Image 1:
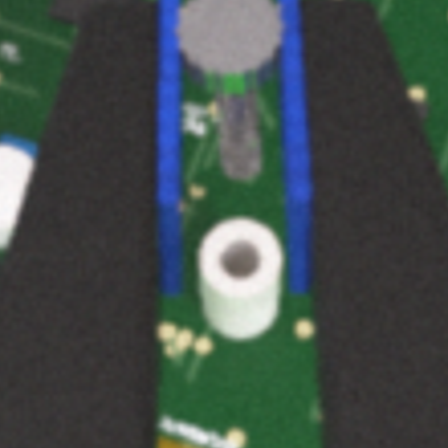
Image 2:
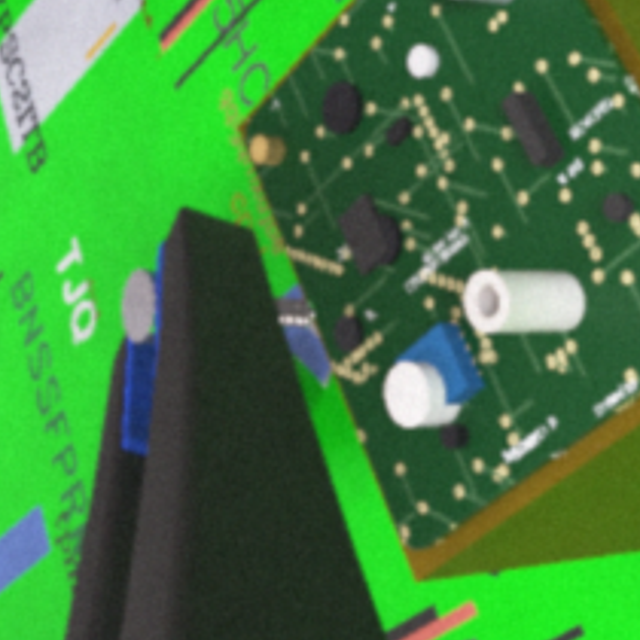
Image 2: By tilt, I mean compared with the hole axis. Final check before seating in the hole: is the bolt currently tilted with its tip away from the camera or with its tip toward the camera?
It is tilted with its tip 7° toward the camera.
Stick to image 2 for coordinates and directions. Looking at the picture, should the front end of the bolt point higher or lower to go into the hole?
higher
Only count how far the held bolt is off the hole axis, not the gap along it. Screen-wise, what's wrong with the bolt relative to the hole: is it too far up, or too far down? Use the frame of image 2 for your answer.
It's too far down on the screen.
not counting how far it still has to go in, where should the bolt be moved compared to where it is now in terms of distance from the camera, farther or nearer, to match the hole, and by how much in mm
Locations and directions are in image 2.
farther, 1.5 mm
